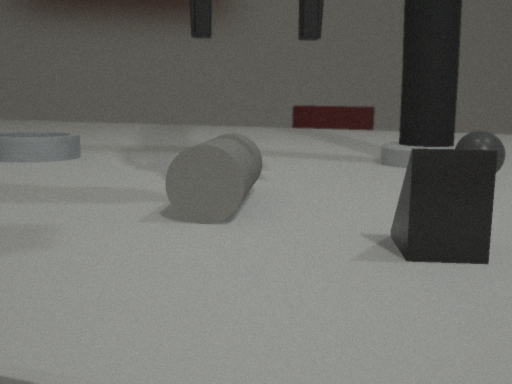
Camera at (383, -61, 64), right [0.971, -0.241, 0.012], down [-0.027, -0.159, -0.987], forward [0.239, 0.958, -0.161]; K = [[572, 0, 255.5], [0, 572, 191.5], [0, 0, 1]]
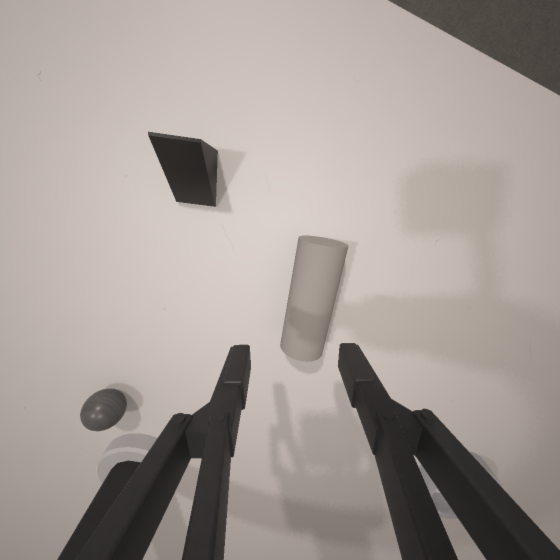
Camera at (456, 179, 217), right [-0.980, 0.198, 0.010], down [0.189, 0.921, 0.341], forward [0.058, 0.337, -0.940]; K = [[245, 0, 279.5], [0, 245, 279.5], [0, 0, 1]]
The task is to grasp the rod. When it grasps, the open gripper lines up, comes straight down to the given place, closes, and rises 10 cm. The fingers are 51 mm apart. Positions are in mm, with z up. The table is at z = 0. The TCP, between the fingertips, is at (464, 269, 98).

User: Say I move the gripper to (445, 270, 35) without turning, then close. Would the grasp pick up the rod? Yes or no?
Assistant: No

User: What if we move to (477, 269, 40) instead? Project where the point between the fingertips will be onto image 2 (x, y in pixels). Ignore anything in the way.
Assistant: (274, 313)

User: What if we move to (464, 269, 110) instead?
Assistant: (295, 369)

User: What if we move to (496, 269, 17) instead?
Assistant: (253, 304)

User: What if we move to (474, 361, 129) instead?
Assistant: (308, 517)

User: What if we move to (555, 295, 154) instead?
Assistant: (104, 525)

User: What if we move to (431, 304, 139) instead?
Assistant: (382, 459)

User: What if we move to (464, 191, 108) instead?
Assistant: (264, 223)

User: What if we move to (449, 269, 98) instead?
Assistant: (320, 351)
